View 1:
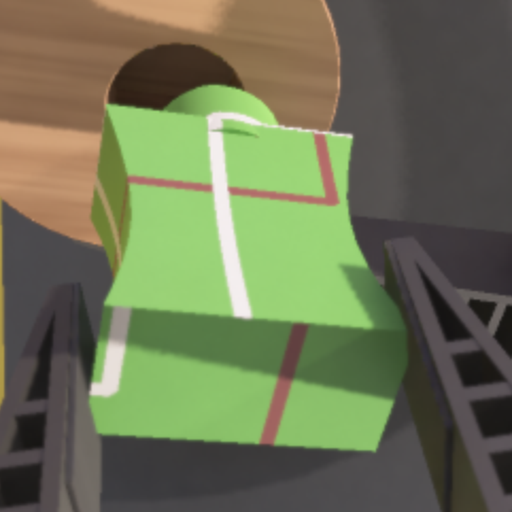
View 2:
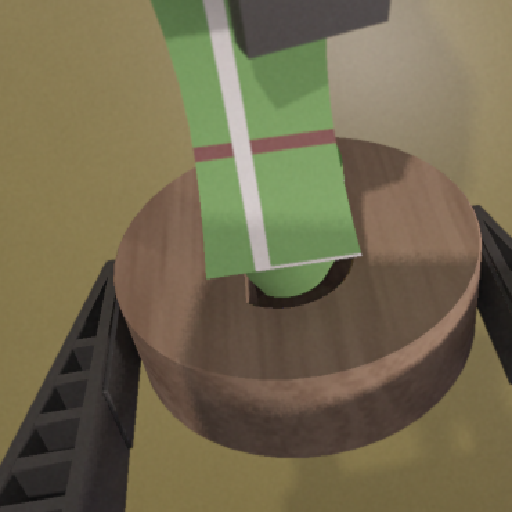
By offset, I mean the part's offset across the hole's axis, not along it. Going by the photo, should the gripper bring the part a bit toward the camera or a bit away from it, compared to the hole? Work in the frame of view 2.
A bit away from the camera, 5 mm.
